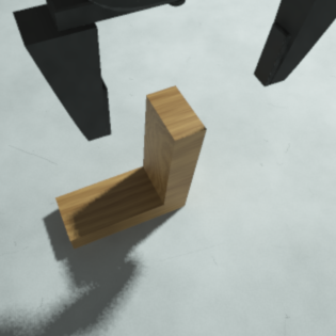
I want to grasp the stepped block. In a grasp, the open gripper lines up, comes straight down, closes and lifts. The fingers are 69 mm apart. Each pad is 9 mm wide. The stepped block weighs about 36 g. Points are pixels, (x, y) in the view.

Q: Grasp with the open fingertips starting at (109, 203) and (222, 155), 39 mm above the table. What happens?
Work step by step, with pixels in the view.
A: Way in: clear.
The fingers overlap it by 36 mm from their tips.
Width at the pads: 16 mm
Once gripped, the pads press on it head-on.
Weight: about 36 g
Center of mass: (143, 178), 20 mm horizontally from the middle of where it's gripped
The pads can hold that.
Answer: It's held firmly, and lifts cleanly.
